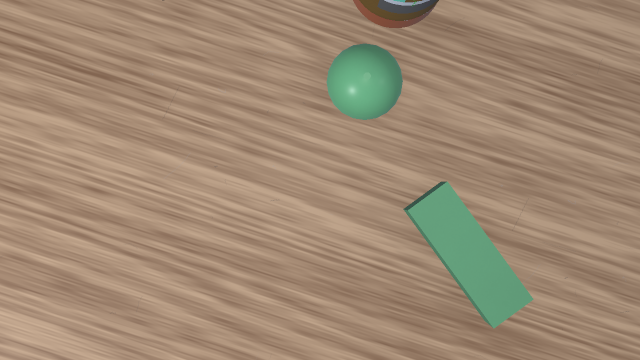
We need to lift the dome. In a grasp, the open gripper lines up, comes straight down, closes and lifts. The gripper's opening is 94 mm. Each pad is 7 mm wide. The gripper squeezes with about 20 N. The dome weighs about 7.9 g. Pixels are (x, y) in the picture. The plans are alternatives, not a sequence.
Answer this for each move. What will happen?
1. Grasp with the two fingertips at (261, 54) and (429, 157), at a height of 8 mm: It slips out as the fingers close.
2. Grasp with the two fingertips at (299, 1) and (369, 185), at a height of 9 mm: It slips out as the fingers close.
